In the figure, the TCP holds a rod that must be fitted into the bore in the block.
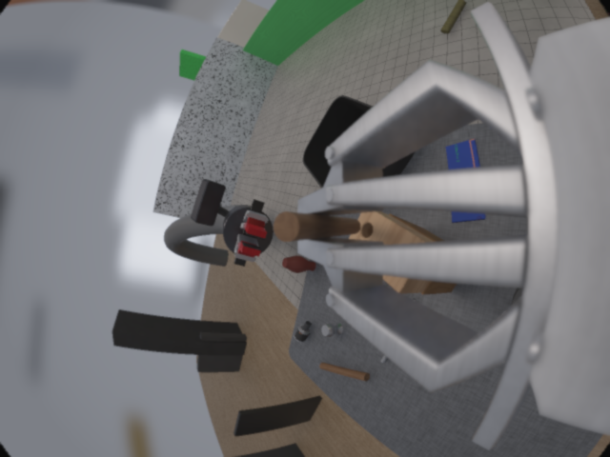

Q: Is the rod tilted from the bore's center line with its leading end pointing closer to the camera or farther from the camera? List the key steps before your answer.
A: If it were straight, the rod would be seen about 46° from end-on
It's seen about 16° from end-on
Its tail end leans 46 - 16 = 30° closer to the camera, so its leading end points farther from the camera
=> Farther
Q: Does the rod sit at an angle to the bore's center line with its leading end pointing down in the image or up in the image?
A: Up
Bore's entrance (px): (366, 230)
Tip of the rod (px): (353, 226)
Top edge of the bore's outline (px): (368, 222)
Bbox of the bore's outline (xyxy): [360, 222, 372, 237]
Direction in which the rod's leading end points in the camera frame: [0.47, -0.01, 0.88]
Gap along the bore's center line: 14.3 mm
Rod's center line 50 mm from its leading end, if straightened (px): (292, 209)
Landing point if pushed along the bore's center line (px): (366, 230)
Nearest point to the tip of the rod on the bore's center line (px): (353, 226)
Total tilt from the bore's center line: 31 degrees
